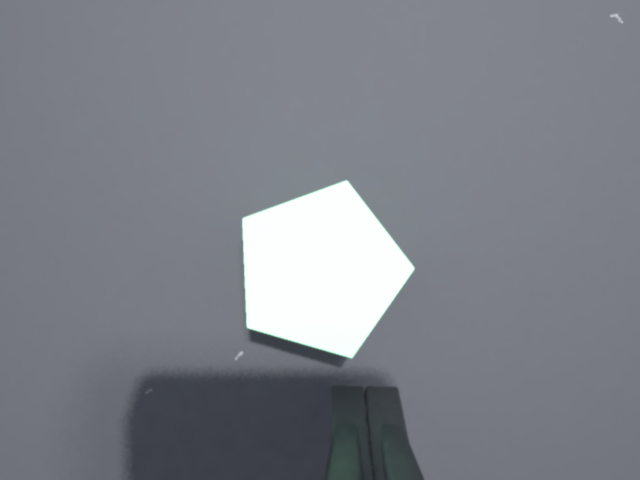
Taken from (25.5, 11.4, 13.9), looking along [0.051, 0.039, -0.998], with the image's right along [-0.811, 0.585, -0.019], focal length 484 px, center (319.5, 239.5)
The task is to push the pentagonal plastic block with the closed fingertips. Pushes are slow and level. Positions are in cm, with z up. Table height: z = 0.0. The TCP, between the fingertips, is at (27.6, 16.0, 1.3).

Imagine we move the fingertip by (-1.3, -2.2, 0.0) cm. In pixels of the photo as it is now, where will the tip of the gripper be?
(356, 301)

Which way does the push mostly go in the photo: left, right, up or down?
up

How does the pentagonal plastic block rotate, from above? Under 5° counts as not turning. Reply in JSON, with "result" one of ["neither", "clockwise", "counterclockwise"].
{"result": "counterclockwise"}

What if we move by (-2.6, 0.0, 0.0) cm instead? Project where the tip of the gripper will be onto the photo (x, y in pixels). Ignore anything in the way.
(445, 339)
